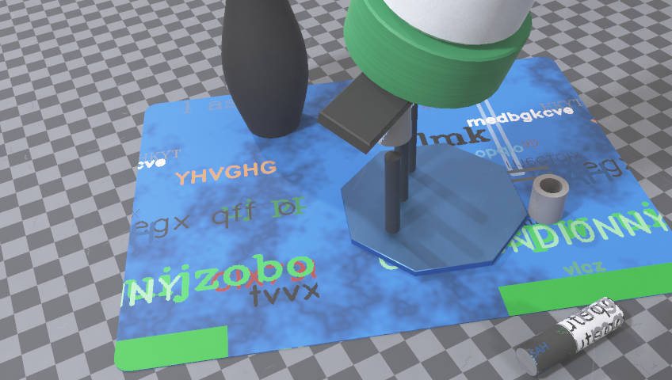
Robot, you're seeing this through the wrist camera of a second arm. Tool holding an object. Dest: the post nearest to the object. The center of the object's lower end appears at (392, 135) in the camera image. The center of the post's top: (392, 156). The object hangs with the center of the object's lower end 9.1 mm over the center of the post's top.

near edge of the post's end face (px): (392, 161)
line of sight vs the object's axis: 53.5°
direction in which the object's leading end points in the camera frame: [0.09, 0.75, 0.65]
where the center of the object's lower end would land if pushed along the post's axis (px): (392, 150)
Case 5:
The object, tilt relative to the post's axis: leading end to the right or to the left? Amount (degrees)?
right, 2.1°
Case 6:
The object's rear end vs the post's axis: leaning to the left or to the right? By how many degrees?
left, 2.1°
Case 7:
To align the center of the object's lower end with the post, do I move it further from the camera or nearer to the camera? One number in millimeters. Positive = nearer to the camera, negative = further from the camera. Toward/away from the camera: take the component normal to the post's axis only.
4
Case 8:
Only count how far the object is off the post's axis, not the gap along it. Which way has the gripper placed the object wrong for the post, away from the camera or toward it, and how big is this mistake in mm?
Away from the camera, 4 mm.
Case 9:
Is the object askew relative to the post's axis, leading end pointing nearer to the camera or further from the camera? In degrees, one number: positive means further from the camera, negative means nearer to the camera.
-2.1
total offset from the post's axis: 4 mm
